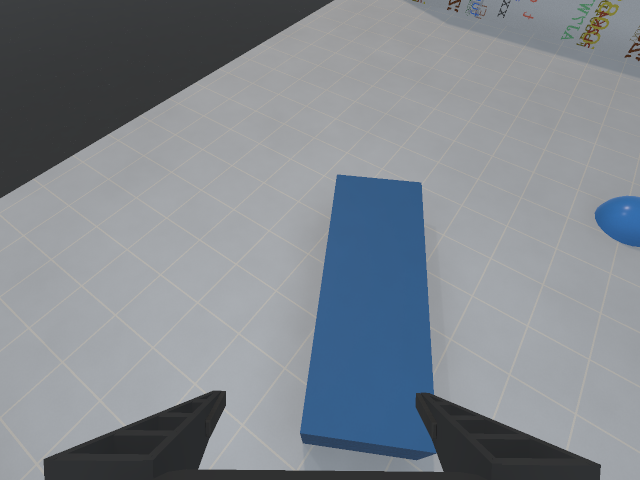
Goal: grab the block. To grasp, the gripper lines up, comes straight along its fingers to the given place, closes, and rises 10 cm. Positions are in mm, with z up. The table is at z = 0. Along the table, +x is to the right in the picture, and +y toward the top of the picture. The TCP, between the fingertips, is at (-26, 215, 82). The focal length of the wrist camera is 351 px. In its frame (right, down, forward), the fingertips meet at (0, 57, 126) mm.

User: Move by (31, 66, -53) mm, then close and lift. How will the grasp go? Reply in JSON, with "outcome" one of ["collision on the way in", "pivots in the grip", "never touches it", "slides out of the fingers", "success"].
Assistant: {"outcome": "success"}

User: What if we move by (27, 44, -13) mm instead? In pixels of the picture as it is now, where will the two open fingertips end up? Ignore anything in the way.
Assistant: (306, 302) and (453, 303)

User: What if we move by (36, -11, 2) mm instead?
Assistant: (326, 430) and (527, 432)

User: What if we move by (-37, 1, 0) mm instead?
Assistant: (123, 393) and (311, 395)

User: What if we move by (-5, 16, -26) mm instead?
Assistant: (233, 372) and (385, 374)

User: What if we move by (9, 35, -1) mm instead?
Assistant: (261, 307) and (423, 309)

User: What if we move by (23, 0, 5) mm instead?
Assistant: (289, 394) and (484, 396)
